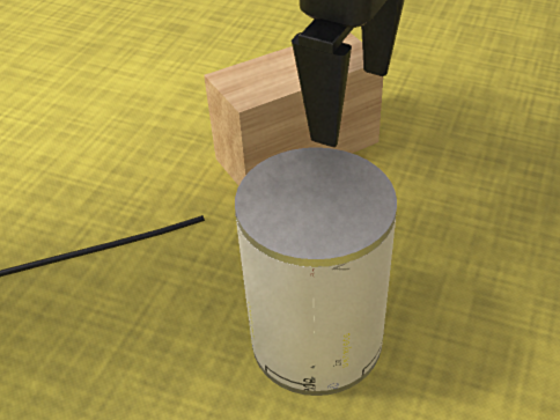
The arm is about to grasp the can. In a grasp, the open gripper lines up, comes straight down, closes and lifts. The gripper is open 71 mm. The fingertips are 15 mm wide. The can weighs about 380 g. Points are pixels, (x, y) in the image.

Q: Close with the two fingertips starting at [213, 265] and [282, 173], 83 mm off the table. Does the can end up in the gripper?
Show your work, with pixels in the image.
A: Way in: clear.
The fingers overlap it by 27 mm from their tips.
They meet a corner or a slope.
That's too steep for friction to hold.
Answer: No.
